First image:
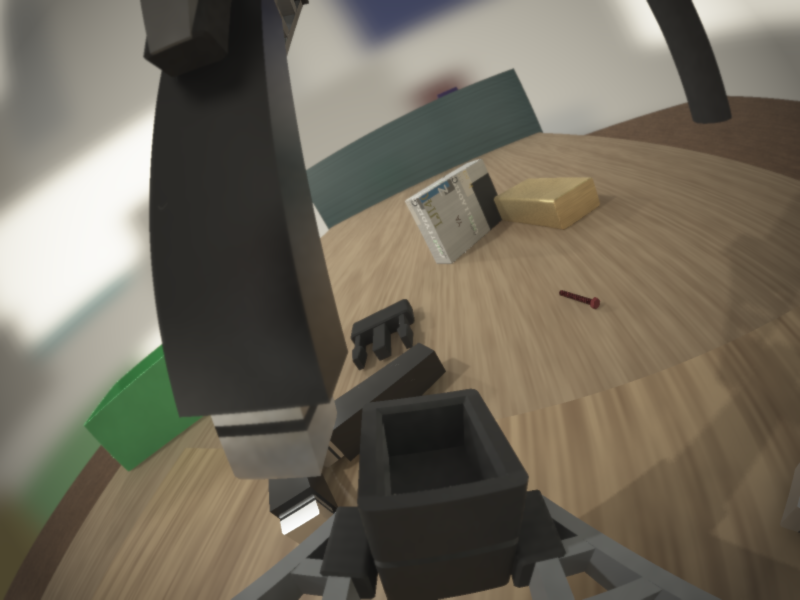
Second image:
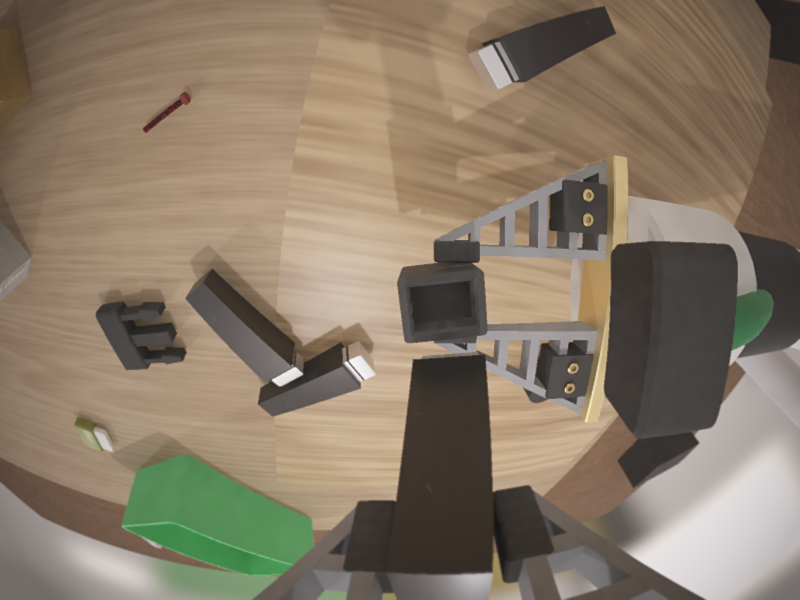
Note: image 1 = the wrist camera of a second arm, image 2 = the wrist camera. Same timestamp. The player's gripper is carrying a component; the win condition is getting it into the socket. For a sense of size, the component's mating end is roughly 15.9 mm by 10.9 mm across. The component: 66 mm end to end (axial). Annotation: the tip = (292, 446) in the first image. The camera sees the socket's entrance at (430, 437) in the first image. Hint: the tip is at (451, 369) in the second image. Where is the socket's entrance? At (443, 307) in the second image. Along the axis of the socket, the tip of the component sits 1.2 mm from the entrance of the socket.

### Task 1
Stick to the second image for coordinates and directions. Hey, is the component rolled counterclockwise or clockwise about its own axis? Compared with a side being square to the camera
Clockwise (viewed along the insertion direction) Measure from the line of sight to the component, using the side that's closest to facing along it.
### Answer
counterclockwise
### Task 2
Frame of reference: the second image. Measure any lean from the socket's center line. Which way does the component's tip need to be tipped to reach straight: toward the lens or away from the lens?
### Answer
Away from the lens, by 2°.
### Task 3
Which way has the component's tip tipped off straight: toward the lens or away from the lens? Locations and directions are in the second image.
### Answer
Toward the lens, by 2°.
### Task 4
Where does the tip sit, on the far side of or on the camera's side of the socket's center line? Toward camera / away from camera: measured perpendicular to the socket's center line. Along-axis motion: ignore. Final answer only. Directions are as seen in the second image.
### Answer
far side
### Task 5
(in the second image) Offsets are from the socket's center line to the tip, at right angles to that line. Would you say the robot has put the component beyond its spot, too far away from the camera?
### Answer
Yes
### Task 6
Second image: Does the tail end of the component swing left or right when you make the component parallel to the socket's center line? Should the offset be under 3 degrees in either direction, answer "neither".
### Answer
right
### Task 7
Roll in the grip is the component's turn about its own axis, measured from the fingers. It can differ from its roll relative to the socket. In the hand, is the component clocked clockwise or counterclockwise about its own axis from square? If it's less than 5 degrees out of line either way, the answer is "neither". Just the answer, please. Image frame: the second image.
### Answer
neither
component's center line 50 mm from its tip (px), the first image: (230, 83)
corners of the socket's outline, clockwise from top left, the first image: (381, 410), (462, 398), (498, 471), (384, 490)
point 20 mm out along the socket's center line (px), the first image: (417, 292)
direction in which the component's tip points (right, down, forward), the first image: [0.17, 0.98, 0.12]
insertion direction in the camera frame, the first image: [0.11, 0.97, 0.22]
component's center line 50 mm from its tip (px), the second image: (447, 508)
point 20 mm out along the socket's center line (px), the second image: (450, 329)
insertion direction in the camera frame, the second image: [0.05, -0.23, 0.97]
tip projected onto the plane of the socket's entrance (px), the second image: (451, 368)
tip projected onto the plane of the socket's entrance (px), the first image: (295, 453)
